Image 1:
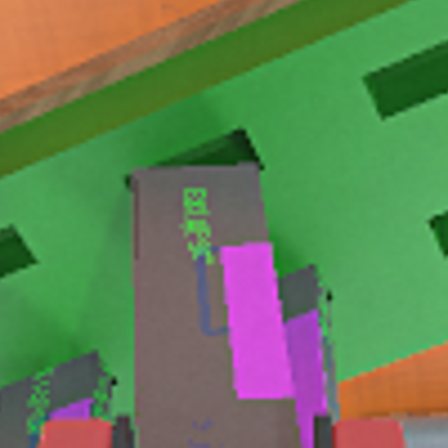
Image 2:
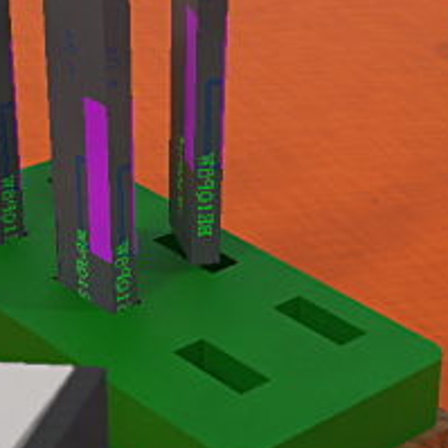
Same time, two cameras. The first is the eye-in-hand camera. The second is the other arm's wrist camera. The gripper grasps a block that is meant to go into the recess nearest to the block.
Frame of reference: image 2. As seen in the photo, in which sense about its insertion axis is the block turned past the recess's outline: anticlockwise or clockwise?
clockwise
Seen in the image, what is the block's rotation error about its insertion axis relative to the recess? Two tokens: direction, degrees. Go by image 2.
clockwise 25
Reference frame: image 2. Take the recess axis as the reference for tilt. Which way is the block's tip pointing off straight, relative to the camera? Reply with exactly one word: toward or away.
away
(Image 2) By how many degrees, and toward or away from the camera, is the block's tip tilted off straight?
3 degrees, away from the camera.
